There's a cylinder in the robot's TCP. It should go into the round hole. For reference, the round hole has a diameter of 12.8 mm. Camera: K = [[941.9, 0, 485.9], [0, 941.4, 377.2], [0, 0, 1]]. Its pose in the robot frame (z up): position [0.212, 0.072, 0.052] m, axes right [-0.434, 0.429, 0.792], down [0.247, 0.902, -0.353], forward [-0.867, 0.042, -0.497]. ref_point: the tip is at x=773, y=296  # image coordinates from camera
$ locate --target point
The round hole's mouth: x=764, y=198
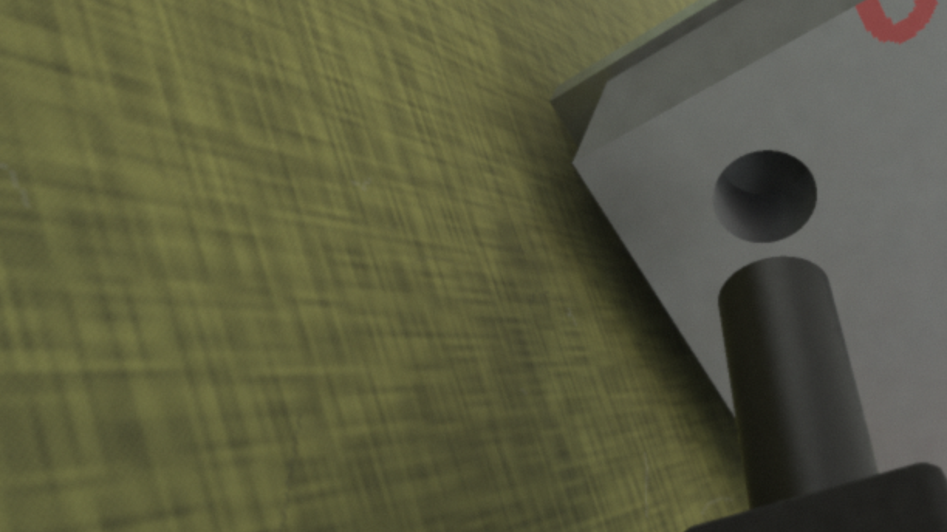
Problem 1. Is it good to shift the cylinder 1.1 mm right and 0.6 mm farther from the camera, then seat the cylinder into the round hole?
No. That move goes the wrong way. Tilt the cylinder's back end 8° left and 16° closer to the camera, pivoting on its tip. Shift the cylinder 1.1 mm left and 0.6 mm farther from the camera. Then guide it straight in.

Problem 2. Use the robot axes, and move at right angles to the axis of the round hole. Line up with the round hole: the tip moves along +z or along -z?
-z

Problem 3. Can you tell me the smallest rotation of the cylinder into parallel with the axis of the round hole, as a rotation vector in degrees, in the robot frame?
[0, 0, -18]

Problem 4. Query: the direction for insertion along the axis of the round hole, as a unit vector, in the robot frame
[-0.93, -0.38, 0.00]

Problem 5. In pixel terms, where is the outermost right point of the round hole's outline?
x=817, y=195

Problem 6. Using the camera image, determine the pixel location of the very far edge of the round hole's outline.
x=763, y=243

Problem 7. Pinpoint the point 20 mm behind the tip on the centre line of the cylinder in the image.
x=805, y=452

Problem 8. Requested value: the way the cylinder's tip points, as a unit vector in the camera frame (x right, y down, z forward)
[0.05, -0.77, 0.63]

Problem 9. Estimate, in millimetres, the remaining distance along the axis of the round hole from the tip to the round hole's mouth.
25.9 mm

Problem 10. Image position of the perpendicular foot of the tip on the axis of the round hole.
x=762, y=301

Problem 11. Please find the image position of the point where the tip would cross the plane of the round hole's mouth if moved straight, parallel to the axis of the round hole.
x=773, y=193

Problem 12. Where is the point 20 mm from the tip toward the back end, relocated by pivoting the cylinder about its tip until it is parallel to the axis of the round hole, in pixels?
x=773, y=409
